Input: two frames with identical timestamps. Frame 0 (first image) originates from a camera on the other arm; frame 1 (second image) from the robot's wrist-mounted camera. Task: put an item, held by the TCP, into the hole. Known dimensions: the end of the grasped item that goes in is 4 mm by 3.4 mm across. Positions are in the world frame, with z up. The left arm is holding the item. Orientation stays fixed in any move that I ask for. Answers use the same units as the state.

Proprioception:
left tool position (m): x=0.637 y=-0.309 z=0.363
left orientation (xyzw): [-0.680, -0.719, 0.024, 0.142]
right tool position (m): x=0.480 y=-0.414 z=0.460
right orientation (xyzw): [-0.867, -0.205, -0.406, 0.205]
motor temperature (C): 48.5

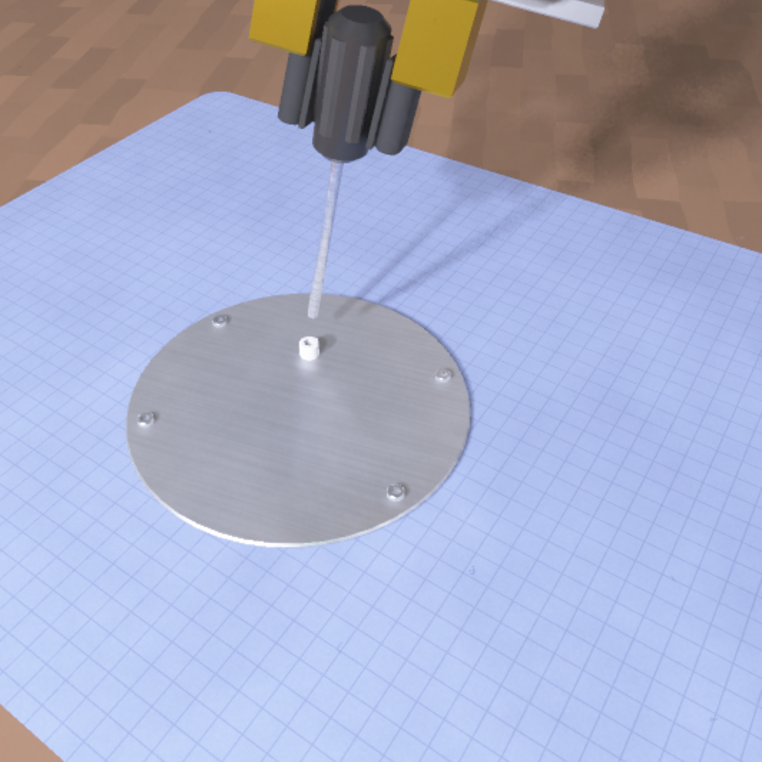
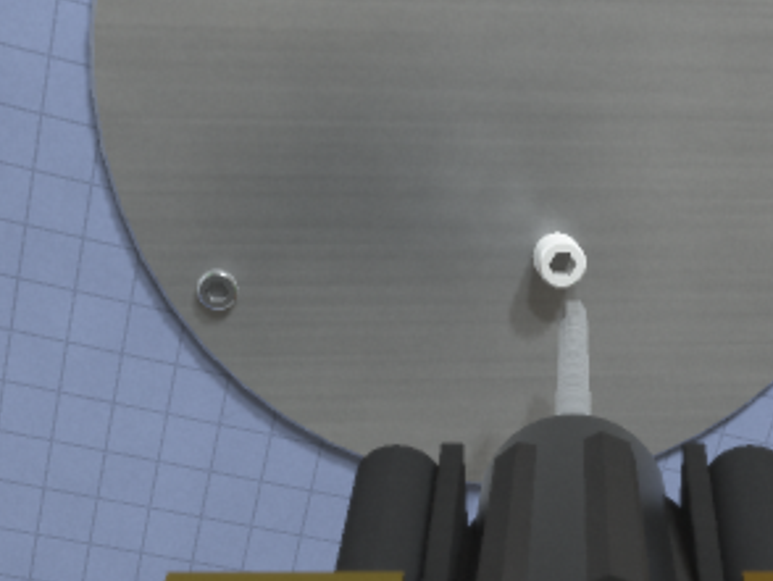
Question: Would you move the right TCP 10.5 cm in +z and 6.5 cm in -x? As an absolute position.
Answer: x=0.415 y=-0.414 z=0.565
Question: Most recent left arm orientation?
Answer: [-0.680, -0.719, 0.024, 0.142]
